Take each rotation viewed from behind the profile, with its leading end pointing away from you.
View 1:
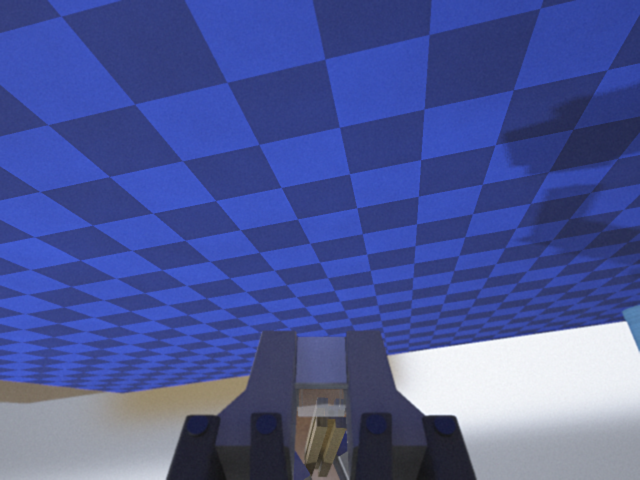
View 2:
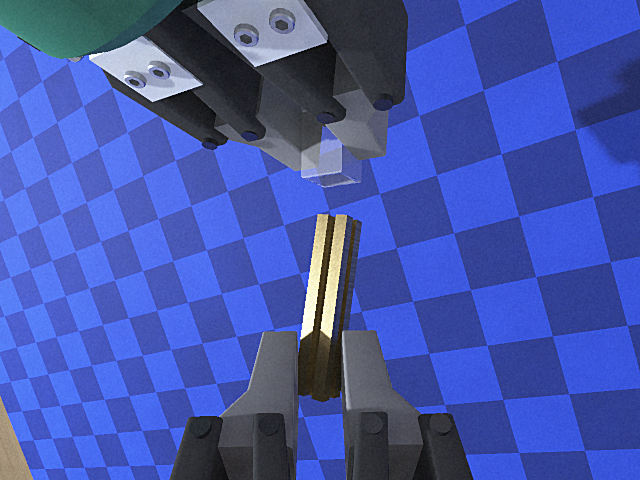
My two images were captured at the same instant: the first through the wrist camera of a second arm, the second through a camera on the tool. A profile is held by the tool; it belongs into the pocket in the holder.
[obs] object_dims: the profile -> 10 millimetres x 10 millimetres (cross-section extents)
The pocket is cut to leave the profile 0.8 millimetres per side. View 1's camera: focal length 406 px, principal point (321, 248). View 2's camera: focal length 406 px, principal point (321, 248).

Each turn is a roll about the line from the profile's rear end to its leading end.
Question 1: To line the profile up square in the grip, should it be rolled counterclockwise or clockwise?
clockwise
